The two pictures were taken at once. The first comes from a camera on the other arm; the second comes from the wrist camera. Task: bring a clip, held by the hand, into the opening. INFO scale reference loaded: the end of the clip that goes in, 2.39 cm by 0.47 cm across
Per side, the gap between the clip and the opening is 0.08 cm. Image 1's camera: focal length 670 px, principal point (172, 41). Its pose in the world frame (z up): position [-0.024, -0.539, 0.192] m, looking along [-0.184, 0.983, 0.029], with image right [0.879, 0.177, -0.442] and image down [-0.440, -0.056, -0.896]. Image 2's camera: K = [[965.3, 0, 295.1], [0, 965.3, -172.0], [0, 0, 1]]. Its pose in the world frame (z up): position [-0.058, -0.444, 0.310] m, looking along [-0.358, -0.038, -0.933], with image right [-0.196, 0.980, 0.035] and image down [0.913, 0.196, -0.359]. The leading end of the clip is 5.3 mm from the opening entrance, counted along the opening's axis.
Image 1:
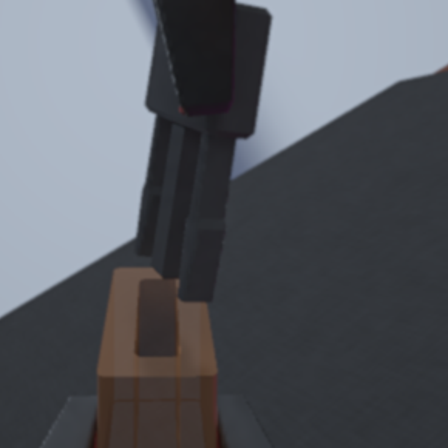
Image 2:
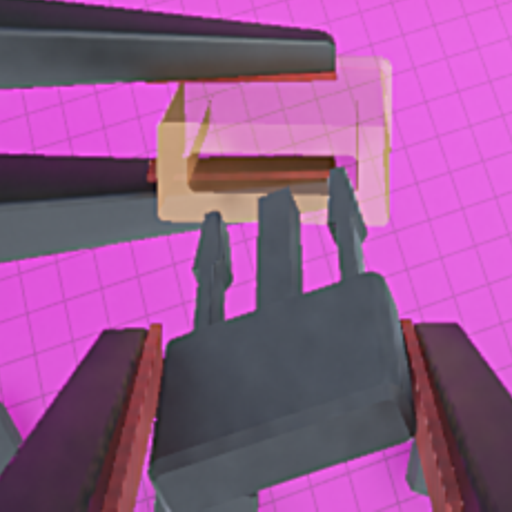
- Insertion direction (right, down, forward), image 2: [0.06, -0.10, 0.99]
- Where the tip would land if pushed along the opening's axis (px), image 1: (169, 308)
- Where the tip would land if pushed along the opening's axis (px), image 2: (281, 186)
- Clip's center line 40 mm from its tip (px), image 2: (282, 445)
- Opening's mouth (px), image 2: (272, 173)
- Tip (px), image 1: (169, 275)
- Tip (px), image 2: (279, 203)
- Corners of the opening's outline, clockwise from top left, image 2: (186, 152), (358, 155), (358, 196), (187, 192)
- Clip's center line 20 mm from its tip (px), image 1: (189, 145)
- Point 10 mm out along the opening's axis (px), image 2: (266, 206)
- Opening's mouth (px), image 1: (157, 312)
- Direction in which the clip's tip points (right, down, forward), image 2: [-0.02, -0.24, 0.97]
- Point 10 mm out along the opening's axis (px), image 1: (157, 248)
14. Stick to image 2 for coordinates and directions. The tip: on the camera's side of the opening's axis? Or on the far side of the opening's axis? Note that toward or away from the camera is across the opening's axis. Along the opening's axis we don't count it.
Far side
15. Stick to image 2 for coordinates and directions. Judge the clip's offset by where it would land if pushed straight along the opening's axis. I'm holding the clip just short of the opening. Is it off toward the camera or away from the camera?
It's off away from the camera.
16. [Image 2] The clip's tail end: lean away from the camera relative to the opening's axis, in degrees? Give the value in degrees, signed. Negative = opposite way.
8
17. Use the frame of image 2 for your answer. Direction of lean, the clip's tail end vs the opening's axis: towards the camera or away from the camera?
Away
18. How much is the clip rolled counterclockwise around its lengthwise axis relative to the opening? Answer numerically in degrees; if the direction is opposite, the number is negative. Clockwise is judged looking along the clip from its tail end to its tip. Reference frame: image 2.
20
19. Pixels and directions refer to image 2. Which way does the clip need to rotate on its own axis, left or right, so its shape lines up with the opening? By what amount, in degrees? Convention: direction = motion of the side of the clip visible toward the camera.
Right, 20 deg
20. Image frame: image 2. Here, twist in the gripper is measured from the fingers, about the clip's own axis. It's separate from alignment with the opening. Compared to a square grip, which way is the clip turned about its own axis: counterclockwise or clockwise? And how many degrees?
Counterclockwise, 21 deg
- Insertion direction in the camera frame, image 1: [-0.01, 1.00, 0.06]
